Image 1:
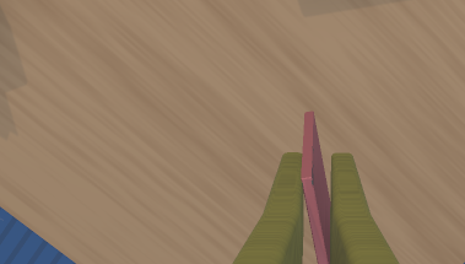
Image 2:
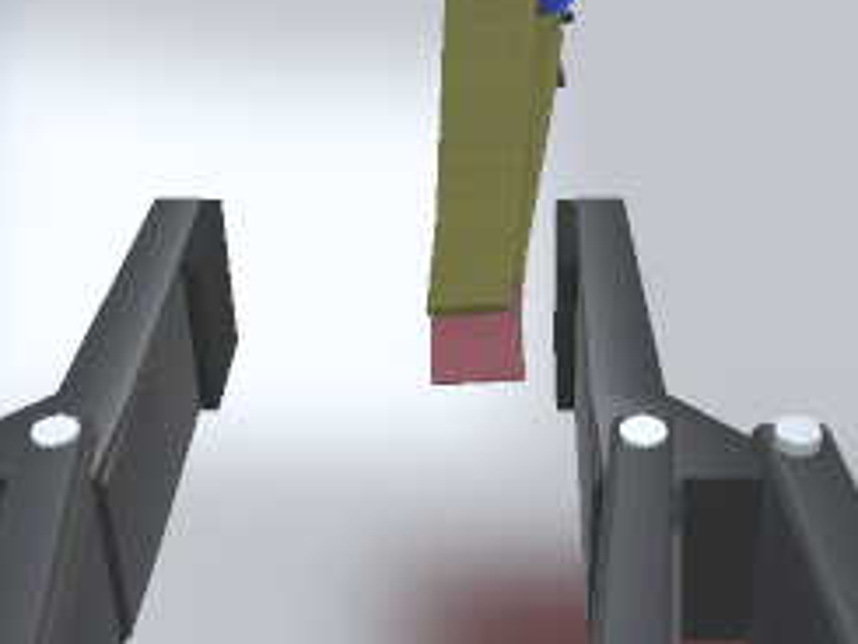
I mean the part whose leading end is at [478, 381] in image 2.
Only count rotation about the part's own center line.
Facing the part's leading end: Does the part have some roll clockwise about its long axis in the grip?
yes

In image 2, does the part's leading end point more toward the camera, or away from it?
toward
